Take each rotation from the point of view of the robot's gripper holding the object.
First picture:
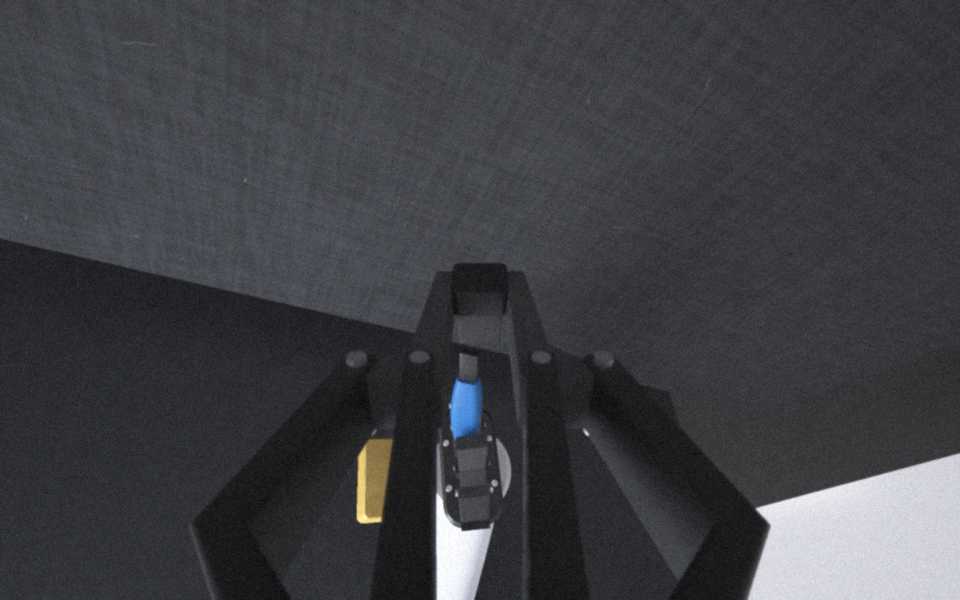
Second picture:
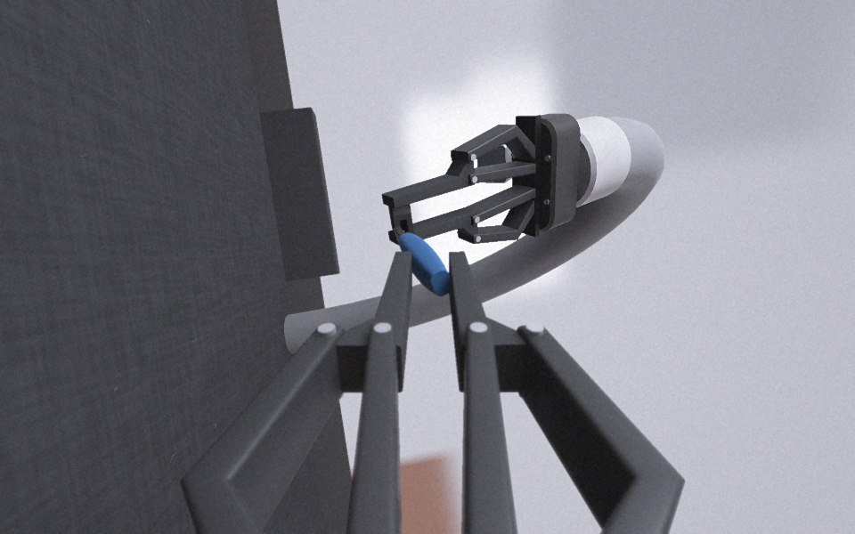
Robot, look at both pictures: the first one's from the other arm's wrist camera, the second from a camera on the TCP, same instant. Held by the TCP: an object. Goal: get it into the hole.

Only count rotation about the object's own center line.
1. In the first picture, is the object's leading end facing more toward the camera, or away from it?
Toward
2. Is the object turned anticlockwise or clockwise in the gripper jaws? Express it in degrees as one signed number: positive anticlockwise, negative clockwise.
19
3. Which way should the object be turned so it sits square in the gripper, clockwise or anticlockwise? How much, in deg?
19 degrees clockwise
